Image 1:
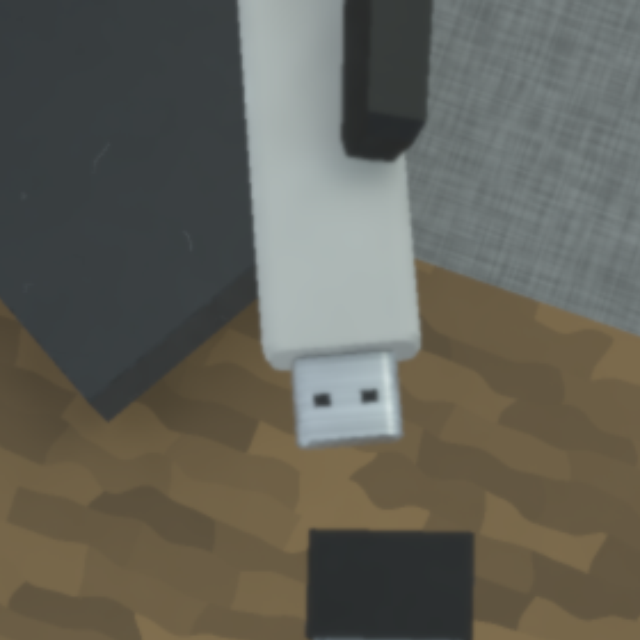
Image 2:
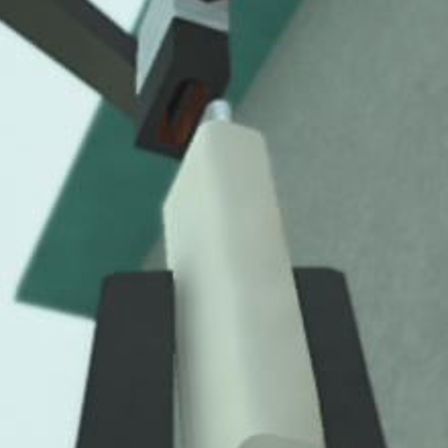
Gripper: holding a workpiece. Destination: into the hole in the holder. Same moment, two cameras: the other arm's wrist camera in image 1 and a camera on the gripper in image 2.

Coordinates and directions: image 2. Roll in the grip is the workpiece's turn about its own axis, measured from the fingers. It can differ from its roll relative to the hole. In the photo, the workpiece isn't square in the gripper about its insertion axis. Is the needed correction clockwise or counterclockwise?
Counterclockwise
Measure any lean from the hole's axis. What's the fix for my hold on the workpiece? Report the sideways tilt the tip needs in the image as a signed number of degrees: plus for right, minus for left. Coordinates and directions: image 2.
3°
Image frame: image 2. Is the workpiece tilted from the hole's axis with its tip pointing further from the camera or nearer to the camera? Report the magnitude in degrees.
further, 5°
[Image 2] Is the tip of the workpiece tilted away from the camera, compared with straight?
Yes
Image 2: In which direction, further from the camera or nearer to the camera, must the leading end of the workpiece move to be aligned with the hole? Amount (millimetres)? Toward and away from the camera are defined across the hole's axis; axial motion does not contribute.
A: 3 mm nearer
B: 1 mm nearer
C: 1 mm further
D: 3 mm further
D
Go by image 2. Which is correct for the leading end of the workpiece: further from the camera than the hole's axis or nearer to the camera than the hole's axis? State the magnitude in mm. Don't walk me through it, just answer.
nearer, 3 mm
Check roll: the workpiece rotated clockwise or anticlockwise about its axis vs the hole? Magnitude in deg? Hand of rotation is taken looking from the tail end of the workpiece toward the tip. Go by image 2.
0°
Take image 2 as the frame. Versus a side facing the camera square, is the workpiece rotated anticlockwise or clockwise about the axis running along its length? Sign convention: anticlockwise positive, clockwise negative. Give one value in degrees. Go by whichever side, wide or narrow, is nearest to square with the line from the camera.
-28
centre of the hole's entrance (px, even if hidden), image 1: (392, 535)
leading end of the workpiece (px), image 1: (350, 443)
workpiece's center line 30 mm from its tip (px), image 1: (321, 77)
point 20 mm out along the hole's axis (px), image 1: (398, 278)
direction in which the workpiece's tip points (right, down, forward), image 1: [0.08, 0.99, -0.14]
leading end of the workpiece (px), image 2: (207, 133)
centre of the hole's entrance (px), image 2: (181, 112)
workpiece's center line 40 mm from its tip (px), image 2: (248, 425)
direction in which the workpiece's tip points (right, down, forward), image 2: [-0.09, -0.54, 0.84]
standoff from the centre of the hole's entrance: 7 mm
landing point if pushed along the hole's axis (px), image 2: (206, 91)
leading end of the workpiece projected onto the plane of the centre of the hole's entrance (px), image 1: (347, 536)
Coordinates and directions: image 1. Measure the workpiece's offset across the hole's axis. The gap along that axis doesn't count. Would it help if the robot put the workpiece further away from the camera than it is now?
No
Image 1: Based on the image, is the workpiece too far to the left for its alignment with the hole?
Yes
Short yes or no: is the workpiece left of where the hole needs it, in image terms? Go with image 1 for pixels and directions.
Yes
